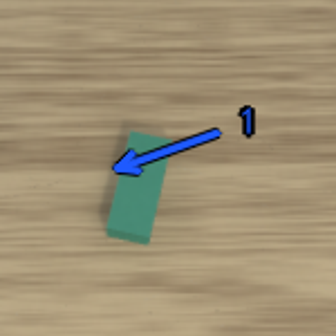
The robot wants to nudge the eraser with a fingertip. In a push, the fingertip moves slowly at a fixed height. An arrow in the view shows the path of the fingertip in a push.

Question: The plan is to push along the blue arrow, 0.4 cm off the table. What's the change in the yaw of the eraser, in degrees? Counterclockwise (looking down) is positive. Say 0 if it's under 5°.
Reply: 51
